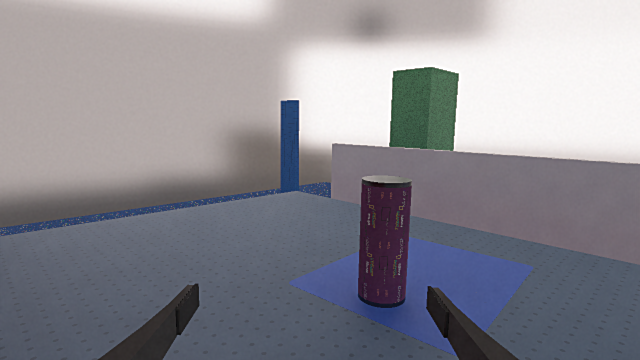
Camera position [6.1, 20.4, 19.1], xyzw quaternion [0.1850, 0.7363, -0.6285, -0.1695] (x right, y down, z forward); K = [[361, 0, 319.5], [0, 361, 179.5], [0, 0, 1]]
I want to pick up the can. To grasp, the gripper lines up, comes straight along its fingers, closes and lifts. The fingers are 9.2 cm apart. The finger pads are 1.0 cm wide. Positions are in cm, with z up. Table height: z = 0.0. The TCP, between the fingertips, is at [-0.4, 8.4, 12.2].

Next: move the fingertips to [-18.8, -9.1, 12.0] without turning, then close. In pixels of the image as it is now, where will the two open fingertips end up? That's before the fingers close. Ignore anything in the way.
[345, 192] and [431, 193]

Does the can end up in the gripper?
Yes.

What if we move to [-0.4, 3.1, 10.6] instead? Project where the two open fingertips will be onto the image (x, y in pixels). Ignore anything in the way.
[181, 282] and [352, 284]

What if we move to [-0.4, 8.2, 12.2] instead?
[198, 292] and [424, 295]

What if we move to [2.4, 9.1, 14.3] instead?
[116, 265] and [387, 268]

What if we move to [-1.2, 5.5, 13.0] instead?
[203, 250] and [394, 252]
